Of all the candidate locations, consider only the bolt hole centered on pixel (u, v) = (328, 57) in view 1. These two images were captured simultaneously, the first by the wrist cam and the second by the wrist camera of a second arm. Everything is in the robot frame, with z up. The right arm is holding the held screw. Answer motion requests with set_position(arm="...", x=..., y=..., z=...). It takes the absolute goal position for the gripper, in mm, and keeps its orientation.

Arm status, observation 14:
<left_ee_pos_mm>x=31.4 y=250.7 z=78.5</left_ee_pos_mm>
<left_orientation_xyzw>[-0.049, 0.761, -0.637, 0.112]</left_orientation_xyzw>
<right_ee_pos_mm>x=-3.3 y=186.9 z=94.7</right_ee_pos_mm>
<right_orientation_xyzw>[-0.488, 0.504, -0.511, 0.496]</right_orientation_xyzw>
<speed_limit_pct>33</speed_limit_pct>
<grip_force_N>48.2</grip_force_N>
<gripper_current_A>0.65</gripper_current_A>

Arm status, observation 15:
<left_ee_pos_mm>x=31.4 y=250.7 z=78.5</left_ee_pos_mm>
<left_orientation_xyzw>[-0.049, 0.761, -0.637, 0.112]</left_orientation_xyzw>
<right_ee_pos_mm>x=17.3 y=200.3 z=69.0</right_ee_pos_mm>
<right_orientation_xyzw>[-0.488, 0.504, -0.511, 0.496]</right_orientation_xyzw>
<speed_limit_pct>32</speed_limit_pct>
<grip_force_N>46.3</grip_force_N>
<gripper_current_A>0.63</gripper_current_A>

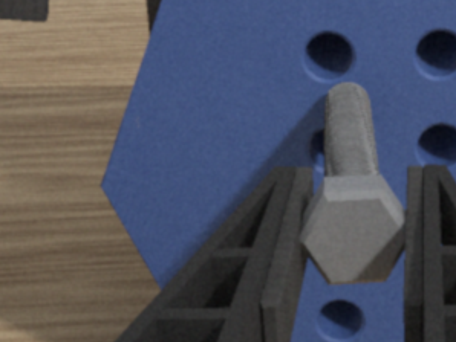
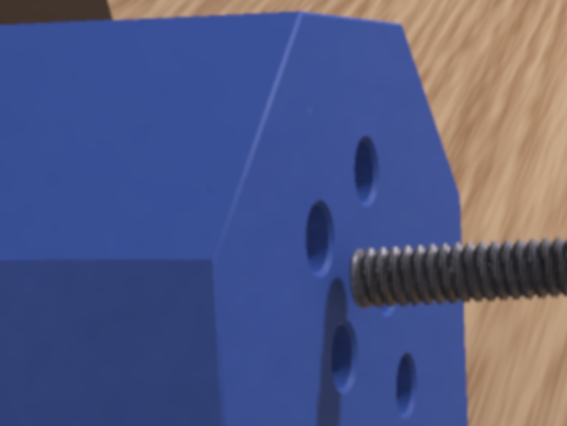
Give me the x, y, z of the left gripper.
x=31.4 y=250.7 z=78.5
